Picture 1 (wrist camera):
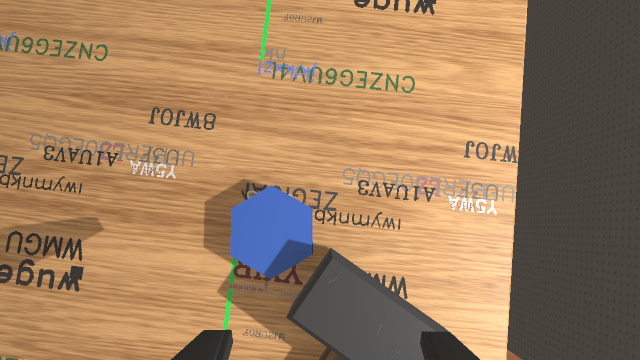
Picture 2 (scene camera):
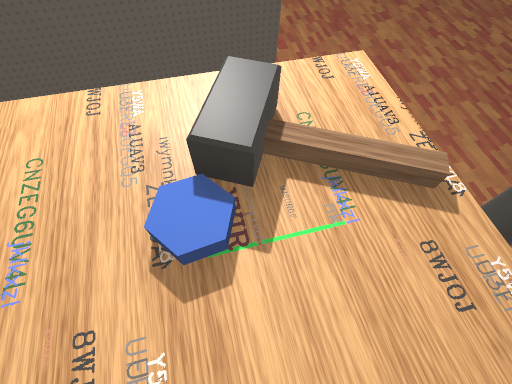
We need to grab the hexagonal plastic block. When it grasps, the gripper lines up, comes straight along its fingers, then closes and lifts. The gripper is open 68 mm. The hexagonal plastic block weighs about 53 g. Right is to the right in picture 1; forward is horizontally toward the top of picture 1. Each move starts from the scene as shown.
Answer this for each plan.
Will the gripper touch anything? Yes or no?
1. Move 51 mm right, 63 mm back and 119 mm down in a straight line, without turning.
No
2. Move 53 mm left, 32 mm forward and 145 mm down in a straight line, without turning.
Yes
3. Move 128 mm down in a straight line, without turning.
Yes
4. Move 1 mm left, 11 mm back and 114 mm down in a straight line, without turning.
Yes
